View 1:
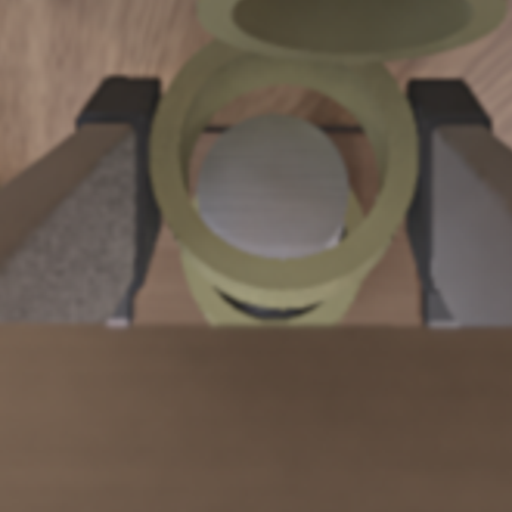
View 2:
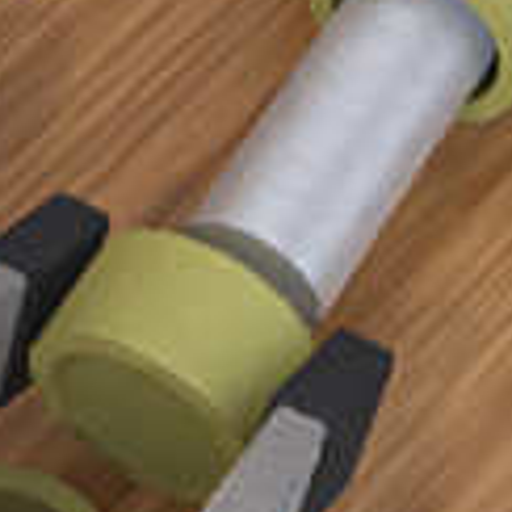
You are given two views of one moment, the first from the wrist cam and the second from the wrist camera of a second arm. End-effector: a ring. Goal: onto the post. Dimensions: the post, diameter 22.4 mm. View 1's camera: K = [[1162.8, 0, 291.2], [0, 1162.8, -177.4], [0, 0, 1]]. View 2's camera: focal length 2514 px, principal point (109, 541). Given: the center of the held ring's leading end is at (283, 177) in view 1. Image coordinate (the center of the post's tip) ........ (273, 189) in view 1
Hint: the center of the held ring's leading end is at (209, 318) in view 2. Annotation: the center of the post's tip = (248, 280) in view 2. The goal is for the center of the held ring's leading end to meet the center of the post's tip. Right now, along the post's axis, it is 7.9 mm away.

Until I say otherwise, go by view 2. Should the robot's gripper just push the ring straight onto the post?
Yes. It's lined up and straight, so push it straight on.
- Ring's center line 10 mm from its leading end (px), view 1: (283, 162)
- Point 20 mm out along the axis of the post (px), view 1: (272, 158)
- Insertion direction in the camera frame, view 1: [-0.01, 0.48, 0.88]
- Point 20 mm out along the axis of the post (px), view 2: (174, 390)
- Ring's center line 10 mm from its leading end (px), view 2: (172, 373)
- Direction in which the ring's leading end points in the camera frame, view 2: [0.51, -0.77, 0.39]
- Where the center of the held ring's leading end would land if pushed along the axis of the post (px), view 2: (238, 275)
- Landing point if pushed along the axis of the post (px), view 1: (283, 189)
